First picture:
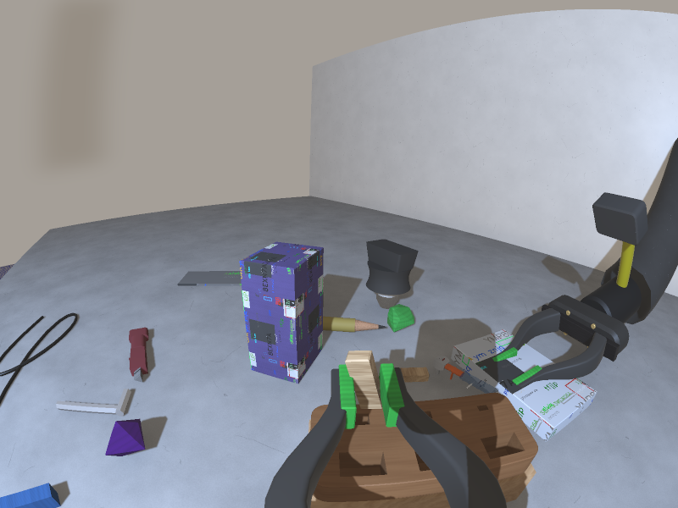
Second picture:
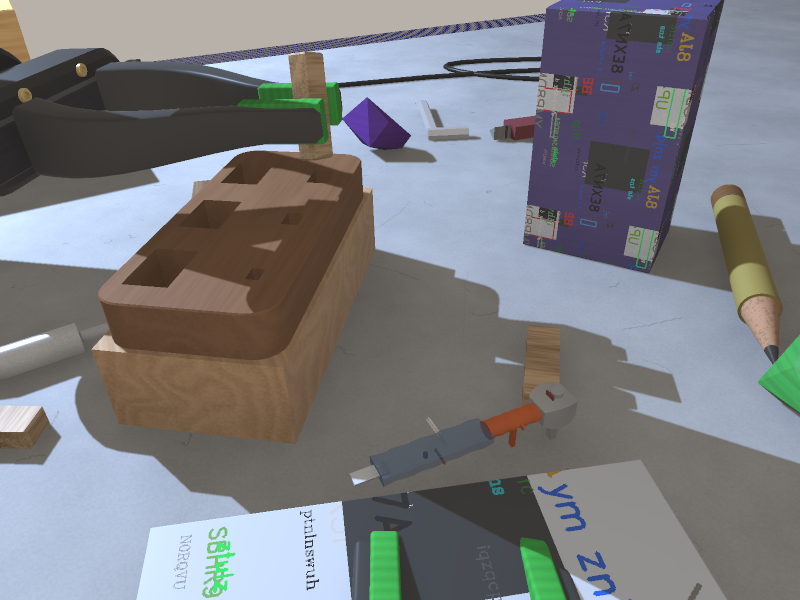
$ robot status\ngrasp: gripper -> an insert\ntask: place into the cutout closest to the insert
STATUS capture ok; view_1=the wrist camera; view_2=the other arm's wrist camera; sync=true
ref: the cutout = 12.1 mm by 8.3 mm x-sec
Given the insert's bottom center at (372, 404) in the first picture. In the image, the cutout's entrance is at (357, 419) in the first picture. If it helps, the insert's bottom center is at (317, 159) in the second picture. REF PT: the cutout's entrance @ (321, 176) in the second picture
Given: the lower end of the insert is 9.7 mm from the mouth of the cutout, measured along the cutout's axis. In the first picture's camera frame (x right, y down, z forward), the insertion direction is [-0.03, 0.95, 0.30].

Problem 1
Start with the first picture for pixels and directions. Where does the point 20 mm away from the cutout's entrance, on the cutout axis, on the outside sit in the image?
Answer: (360, 391)
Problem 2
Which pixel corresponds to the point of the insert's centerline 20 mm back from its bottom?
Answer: (365, 378)
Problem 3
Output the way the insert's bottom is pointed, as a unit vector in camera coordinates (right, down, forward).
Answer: [0.24, 0.89, 0.39]
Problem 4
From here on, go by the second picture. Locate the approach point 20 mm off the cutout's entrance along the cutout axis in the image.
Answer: (316, 124)
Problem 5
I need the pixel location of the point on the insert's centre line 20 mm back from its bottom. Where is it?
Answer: (310, 100)
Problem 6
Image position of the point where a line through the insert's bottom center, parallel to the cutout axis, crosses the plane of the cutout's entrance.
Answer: (319, 184)
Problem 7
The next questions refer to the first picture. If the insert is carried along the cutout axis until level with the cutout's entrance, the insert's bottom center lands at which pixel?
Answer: (371, 417)
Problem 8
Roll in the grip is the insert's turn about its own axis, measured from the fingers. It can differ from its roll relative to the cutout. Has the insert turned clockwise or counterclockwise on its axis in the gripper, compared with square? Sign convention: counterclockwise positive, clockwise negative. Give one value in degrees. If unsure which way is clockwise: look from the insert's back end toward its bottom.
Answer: -16
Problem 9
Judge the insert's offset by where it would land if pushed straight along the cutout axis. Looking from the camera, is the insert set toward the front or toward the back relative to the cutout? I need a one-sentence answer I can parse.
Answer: It is set toward the back.
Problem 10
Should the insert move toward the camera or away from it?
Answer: toward
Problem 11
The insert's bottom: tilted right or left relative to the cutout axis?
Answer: right
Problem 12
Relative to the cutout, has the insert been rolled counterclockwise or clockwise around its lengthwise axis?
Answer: clockwise
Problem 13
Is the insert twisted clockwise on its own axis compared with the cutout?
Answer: yes
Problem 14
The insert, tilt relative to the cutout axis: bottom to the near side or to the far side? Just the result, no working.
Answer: far side
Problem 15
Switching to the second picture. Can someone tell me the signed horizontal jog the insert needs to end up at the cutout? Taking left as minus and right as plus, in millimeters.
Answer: +1.0 mm
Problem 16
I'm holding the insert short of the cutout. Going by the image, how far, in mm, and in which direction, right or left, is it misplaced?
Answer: 1.0 mm, left
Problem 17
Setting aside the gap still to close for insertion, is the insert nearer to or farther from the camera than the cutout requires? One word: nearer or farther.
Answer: nearer
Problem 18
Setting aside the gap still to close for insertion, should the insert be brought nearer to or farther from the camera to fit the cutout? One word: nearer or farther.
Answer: farther
